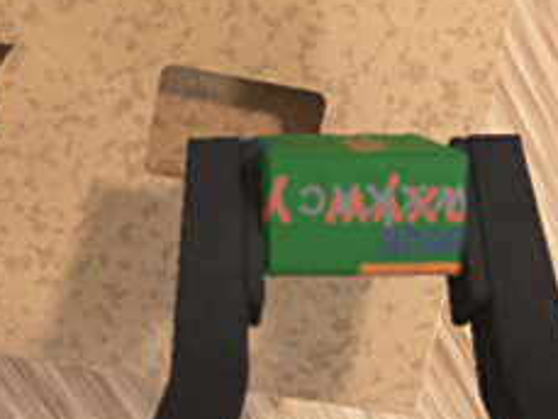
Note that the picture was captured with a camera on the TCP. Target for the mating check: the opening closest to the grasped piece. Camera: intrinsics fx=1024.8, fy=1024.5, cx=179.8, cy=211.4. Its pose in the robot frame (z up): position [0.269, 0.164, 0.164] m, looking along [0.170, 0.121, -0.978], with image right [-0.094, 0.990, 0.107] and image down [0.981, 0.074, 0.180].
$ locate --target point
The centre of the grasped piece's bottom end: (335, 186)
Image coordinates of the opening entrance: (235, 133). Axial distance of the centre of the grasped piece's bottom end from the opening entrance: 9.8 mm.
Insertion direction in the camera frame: [-0.11, -0.18, 0.98]

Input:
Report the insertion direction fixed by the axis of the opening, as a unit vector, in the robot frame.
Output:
[0.00, 0.00, -1.00]
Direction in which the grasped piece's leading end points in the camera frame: [0.01, -0.16, 0.99]
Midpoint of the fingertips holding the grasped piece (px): (348, 155)
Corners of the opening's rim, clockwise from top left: (162, 62), (328, 93), (305, 201), (141, 173)
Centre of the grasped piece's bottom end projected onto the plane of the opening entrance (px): (316, 174)
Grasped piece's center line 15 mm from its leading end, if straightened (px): (370, 207)

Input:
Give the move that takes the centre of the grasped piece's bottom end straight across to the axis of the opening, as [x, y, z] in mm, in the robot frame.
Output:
[-4.6, -11.3, 0.0]

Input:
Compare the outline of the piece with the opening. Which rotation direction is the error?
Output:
Counterclockwise

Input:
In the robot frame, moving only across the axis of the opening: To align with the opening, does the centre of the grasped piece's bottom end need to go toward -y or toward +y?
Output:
-y
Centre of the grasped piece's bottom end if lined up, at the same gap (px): (248, 141)

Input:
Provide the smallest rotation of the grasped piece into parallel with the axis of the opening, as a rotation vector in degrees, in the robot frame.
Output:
[-7, 0, 0]

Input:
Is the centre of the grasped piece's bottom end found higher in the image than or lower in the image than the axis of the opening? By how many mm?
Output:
6 mm lower

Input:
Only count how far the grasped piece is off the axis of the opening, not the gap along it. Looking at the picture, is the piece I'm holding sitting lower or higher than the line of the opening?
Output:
lower

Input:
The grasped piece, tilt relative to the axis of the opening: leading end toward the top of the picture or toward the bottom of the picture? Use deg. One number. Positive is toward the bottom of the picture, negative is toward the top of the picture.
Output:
1
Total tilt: 7°
